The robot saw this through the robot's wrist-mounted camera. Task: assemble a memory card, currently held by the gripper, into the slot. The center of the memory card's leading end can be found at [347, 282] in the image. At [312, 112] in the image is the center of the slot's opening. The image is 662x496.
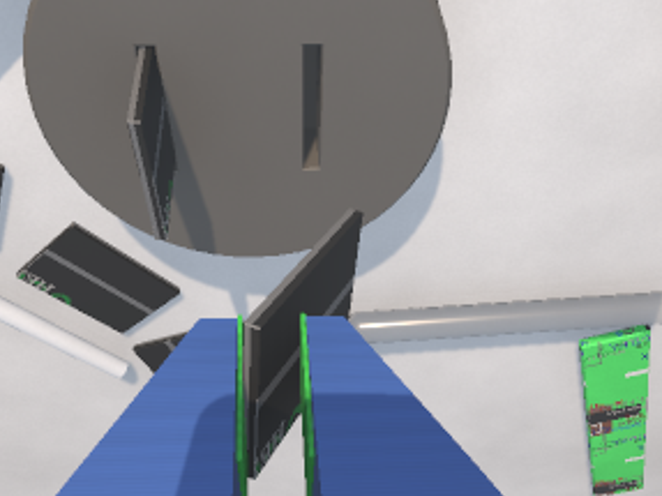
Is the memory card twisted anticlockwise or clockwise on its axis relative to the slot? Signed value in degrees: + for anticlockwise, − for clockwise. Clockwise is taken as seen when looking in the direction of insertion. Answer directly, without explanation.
-1

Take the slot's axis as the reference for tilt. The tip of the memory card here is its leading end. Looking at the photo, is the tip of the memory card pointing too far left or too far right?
It's pointing too far right.

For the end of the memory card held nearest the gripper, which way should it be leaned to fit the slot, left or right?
right

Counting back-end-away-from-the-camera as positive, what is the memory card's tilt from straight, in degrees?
-20 degrees

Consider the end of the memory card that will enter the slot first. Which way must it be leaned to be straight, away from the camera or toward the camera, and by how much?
Toward the camera, 20°

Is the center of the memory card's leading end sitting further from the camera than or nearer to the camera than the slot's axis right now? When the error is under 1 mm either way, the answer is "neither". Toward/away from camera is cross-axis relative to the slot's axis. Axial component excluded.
further

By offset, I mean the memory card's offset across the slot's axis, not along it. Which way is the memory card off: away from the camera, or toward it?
away

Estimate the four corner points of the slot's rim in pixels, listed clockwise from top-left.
[303, 45], [321, 45], [319, 168], [303, 169]

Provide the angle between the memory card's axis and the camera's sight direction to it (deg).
36

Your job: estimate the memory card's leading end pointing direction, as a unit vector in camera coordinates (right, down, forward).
[0.38, -0.56, 0.74]

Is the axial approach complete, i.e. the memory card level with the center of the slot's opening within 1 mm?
no

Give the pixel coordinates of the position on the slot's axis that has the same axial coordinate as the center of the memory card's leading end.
[324, 270]

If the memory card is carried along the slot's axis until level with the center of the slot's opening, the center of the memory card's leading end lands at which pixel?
[330, 125]
